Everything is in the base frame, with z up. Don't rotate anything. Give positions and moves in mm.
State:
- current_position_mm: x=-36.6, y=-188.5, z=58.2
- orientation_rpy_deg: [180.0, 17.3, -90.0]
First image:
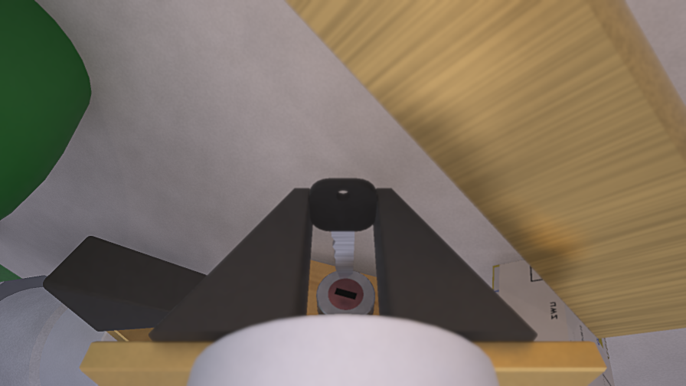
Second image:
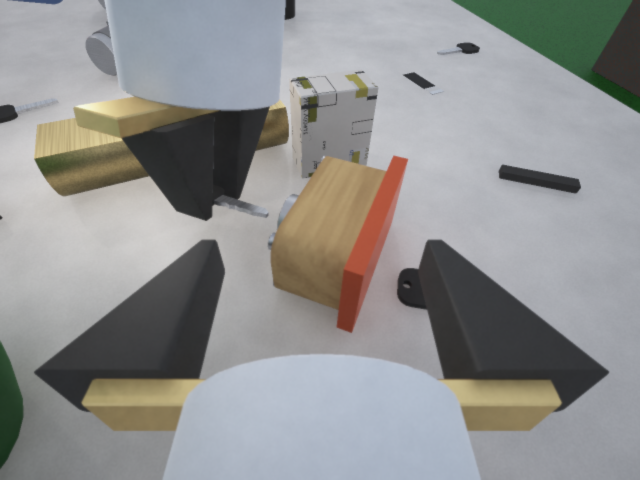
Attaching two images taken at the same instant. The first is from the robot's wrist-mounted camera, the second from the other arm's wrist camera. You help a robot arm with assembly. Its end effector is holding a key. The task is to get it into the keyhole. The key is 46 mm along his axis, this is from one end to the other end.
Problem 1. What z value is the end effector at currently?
58.2
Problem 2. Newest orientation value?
[180.0, 17.3, -90.0]
